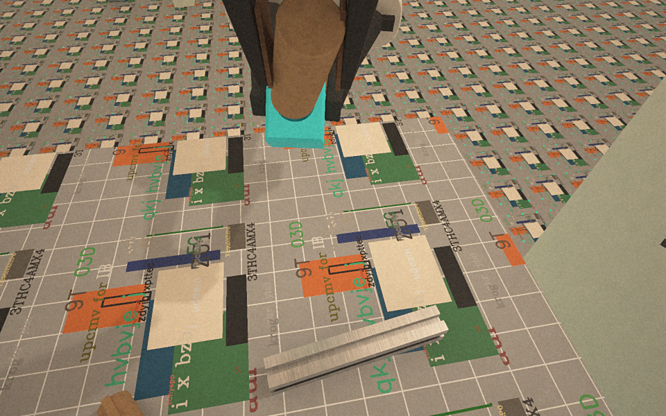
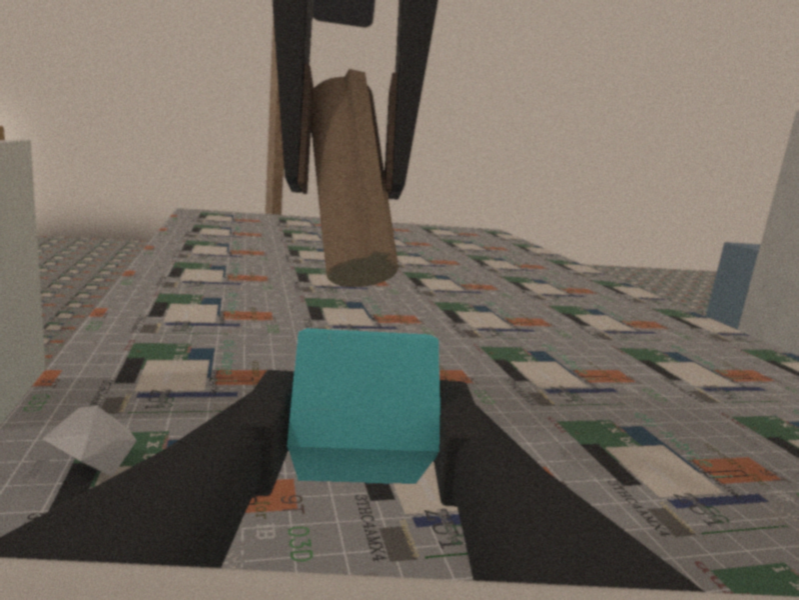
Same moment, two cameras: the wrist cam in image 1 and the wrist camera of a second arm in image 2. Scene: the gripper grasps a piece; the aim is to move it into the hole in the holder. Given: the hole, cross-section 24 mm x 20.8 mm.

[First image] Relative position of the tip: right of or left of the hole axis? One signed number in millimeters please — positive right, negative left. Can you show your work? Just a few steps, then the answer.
Tip at (293, 97), hole at (295, 101)
Gap along the axis ≈ 27.0 mm
Pushed straight in, it lands at (297, 110)
Its miss has a component of 2.6 px right
Scale that way ≈ 1.94 px/mm
Offset = 2.6 / 1.94 = 1.3 mm
=> 1.3
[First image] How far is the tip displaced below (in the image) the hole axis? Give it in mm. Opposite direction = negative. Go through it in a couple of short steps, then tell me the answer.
Tip at (293, 97), hole at (295, 101)
Gap along the axis ≈ 27.0 mm
Pushed straight in, it lands at (297, 110)
Its miss has a component of 9.2 px down in the image
Scale that way ≈ 1.95 px/mm
Offset = 9.2 / 1.95 = 4.7 mm
=> 4.7
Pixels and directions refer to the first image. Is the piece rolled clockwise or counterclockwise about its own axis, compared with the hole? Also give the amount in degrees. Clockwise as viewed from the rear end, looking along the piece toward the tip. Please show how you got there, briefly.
Across its tip, its midline runs from (273, 102) to (313, 91)
Matched to the hole, that would run from (272, 95) to (314, 98)
So it's rolled about 20° counterclockwise
=> Counterclockwise, 20 degrees
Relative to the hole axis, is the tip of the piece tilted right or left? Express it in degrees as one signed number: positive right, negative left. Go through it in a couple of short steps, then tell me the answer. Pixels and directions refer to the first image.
Tip at (293, 97)
50 mm back along its center line: (307, 39)
If it were straight, that would be at (280, 54)
The difference has a component of 26.5 px right
At about 3.24 px/mm, that's 26.5 / 3.24 = 8.2 mm
Its rear end leans asin(8.2 / 50) = 9° that way, so its tip points left
=> -9
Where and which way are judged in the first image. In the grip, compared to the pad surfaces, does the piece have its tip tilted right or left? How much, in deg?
Left, 9 degrees
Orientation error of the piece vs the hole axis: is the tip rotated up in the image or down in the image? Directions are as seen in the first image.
Down
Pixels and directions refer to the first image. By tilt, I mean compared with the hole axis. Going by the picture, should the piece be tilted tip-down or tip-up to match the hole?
tip-up
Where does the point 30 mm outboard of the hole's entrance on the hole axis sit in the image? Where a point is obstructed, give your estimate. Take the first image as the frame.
(289, 84)
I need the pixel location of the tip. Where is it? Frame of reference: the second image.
(363, 274)
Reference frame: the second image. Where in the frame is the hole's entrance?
(365, 360)
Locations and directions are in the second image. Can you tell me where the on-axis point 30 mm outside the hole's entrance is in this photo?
(369, 256)
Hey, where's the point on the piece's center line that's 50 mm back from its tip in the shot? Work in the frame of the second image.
(343, 123)
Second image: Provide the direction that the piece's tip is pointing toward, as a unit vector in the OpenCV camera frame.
[0.14, 0.94, -0.33]
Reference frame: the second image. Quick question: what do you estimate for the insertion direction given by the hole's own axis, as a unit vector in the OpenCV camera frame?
[-0.01, 0.90, -0.44]
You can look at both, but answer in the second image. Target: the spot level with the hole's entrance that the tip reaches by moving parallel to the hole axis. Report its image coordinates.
(358, 366)
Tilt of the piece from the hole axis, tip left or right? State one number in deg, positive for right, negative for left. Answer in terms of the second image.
9
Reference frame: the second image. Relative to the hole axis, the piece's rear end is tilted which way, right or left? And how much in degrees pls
Left, 9 degrees
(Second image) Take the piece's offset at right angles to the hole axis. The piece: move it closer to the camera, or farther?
Closer
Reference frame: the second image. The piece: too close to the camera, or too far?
Too far
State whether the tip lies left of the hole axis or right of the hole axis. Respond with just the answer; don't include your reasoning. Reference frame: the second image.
Left
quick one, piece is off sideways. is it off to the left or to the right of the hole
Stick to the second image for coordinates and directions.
to the left
